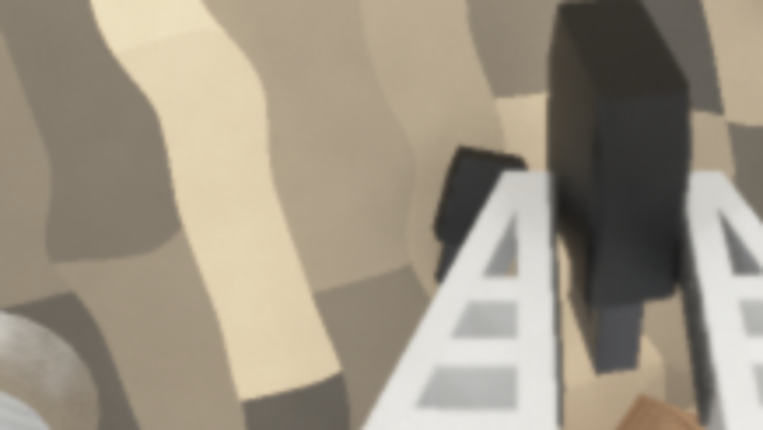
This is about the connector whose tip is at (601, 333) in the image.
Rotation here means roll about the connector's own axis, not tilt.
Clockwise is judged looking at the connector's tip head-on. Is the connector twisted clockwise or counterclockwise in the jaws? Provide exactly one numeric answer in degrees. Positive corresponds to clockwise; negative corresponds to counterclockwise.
11.6
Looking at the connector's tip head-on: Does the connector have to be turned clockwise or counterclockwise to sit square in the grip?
Counterclockwise
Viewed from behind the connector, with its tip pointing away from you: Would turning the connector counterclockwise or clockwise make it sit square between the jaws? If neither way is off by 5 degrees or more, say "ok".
Clockwise
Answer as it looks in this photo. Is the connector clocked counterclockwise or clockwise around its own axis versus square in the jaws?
Counterclockwise
